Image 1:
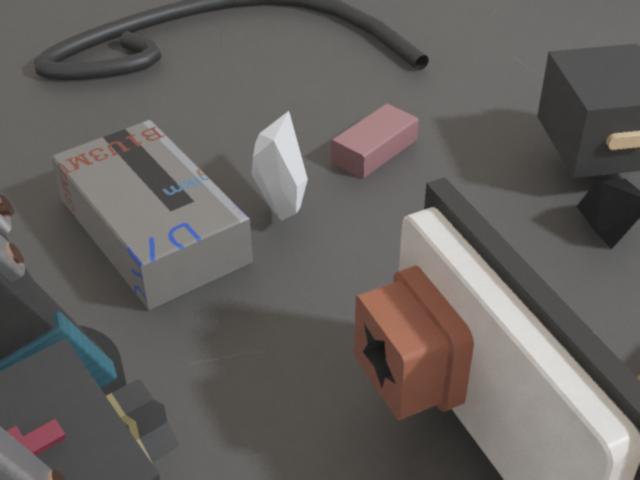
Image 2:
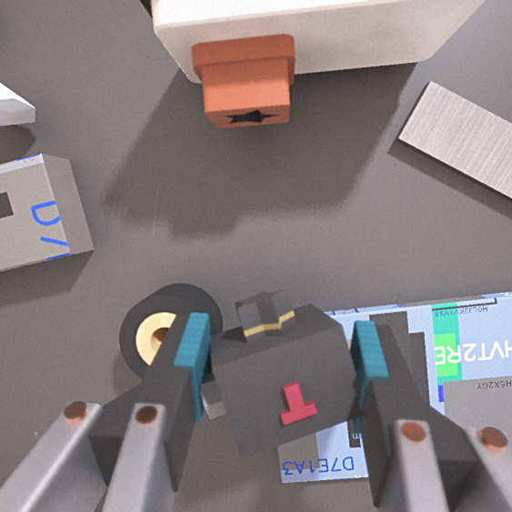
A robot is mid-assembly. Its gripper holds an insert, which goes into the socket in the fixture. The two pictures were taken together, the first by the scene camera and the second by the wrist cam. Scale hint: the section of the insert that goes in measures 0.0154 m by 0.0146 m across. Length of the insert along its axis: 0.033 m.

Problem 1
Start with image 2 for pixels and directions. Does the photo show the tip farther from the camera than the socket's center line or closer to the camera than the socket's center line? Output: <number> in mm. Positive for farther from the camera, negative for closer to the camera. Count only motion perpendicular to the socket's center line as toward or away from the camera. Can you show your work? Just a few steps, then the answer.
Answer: Image 2: tip at (258, 298), socket at (249, 117)
Image 1: tip at (158, 414), socket at (377, 357)
Let g be the gap along the axis, d the offset away from image 2's camera, and s the offset to the right in image 2
s ≈ -1.0 mm
In image 2 it looks 45.8 mm out along the axis: 0.98 g + 0.22 d = 45.8
In image 1 it looks -4.8 mm across the axis (down is positive): 0.54 d + 0.84 s = -4.8
Solving: g = 48.4 mm, d = -7.3 mm
Final answer: -7.3

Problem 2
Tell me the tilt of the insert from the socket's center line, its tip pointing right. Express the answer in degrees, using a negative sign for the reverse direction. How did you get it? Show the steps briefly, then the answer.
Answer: Tip at (258, 298)
30 mm back along its center line: (288, 399)
If it were straight, that would be at (265, 402)
The difference has a component of 23.0 px right
At about 3.57 px/mm, that's 23.0 / 3.57 = 6.4 mm
Its tail end leans asin(6.4 / 30) = 12° that way, so its tip points left
Final answer: -12

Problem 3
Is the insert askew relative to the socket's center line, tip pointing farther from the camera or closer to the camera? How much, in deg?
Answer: Farther, 1°

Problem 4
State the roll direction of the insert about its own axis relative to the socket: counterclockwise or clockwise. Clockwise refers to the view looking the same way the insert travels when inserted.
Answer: Clockwise
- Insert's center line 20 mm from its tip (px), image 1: (64, 468)
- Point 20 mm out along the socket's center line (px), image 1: (293, 389)
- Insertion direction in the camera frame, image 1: [0.90, -0.29, 0.32]
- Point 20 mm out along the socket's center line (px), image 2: (255, 191)
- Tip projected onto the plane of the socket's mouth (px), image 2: (245, 111)
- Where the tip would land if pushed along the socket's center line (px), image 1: (377, 333)

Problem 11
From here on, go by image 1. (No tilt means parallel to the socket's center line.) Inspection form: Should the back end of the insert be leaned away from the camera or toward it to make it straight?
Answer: The back end should be leaned 8° away from the camera.

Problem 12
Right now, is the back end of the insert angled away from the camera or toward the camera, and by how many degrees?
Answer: Toward the camera, 8 degrees

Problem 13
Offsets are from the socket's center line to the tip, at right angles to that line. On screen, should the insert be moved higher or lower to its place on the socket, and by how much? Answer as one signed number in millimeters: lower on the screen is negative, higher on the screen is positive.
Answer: -4.9 mm

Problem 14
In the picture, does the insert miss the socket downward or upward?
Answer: It misses upward in the picture.
